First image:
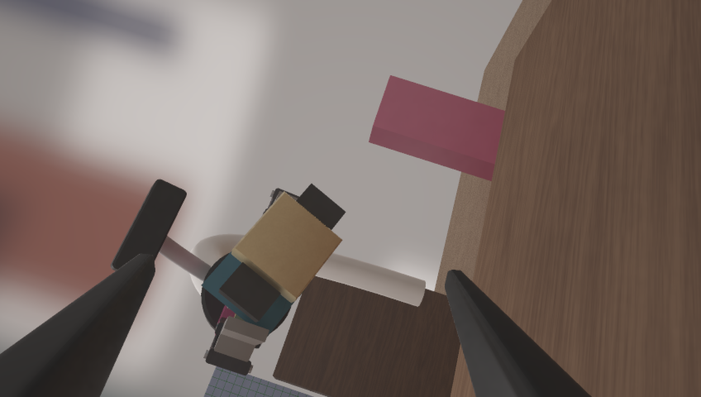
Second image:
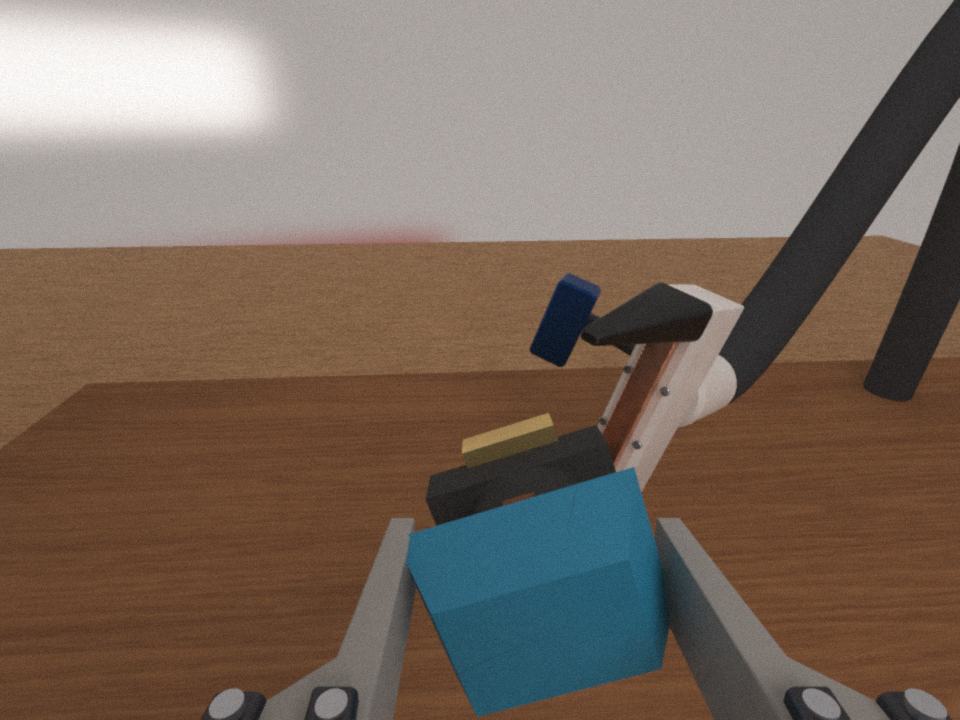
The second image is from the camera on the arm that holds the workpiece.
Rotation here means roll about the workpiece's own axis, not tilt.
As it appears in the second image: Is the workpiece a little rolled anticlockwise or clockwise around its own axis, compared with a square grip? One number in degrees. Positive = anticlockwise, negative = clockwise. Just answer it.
19

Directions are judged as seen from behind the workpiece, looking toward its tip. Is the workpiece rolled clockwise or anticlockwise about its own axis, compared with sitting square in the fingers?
anticlockwise

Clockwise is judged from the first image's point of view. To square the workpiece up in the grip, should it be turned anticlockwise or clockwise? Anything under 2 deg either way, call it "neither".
anticlockwise
